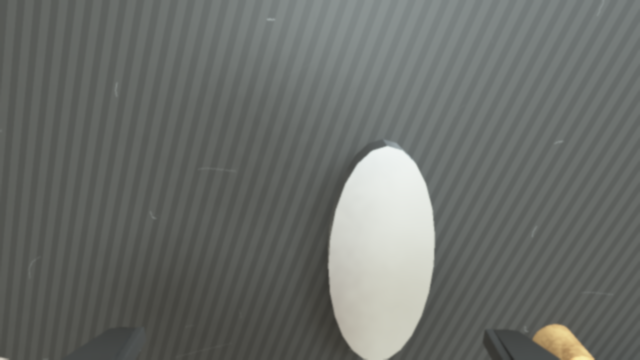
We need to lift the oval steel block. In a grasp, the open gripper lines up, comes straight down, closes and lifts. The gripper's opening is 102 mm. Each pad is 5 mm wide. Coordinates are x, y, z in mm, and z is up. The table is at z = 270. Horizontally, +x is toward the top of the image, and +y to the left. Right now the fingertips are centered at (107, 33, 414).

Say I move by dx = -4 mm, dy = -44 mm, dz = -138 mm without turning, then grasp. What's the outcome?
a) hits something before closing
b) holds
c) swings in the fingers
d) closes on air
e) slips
c

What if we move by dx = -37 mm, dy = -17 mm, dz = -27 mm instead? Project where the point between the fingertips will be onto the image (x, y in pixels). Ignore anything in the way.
(358, 359)

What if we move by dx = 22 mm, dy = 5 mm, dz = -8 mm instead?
(298, 256)

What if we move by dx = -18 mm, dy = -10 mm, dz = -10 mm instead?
(345, 356)

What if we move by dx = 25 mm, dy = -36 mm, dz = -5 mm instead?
(438, 252)

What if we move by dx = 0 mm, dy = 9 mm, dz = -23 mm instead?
(289, 287)

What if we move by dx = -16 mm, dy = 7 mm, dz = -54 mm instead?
(301, 278)
